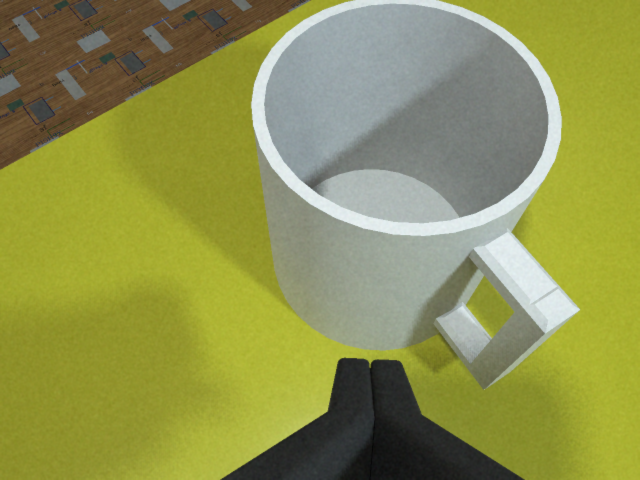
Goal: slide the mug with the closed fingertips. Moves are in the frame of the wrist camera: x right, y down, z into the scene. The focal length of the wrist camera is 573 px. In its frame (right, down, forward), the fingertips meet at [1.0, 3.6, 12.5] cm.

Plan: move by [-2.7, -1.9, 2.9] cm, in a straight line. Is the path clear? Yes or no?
Yes

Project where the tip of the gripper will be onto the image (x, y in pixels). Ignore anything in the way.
[256, 302]

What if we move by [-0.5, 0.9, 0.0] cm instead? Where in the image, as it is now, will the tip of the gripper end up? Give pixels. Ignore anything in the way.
[344, 445]

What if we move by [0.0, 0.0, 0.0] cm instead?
[365, 403]
